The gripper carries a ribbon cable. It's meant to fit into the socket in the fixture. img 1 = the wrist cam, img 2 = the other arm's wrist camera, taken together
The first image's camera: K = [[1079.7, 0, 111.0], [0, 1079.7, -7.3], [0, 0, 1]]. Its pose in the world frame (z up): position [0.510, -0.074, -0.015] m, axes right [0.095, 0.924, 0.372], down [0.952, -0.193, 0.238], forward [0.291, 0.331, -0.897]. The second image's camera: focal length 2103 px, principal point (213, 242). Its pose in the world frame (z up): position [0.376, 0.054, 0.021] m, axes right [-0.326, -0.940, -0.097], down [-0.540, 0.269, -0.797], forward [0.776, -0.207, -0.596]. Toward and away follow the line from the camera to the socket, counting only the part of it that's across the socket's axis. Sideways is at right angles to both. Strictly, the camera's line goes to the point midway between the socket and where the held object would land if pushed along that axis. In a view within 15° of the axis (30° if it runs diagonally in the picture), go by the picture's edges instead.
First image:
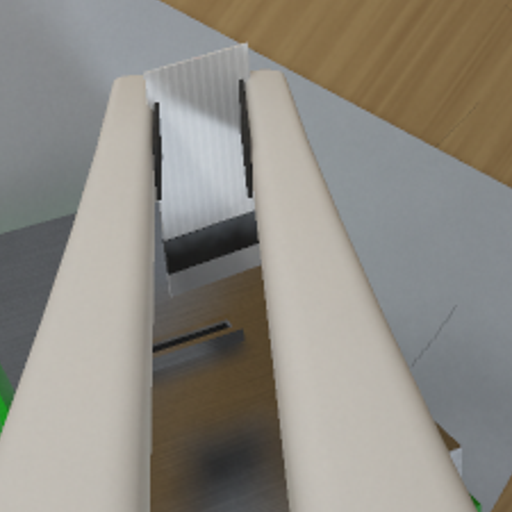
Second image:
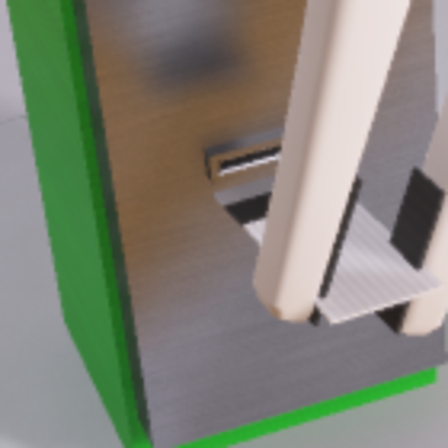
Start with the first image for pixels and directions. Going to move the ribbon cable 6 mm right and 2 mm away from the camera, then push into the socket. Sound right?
No. That move goes the wrong way. Tilt the ribbon cable's back end 7.4° away from the camera, pivoting on its tip. Move the ribbon cable 6 mm left and 2 mm away from the camera. Then push it straight in.
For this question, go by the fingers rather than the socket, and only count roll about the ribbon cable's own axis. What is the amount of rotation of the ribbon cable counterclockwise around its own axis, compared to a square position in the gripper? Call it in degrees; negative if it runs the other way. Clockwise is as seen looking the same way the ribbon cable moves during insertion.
23.8
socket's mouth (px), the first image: (181, 338)
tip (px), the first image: (217, 278)
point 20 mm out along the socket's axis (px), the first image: (171, 222)
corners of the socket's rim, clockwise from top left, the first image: (131, 352), (225, 320), (230, 325), (135, 357)
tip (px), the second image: (266, 180)
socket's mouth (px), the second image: (274, 153)
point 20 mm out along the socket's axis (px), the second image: (326, 228)
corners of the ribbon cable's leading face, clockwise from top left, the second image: (214, 192), (317, 162), (317, 167), (214, 197)
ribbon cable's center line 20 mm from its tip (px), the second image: (328, 243)
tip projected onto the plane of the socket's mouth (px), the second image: (238, 138)
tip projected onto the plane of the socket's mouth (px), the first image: (222, 342)
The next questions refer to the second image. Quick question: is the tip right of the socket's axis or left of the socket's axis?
left
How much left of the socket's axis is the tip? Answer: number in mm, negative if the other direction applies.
3
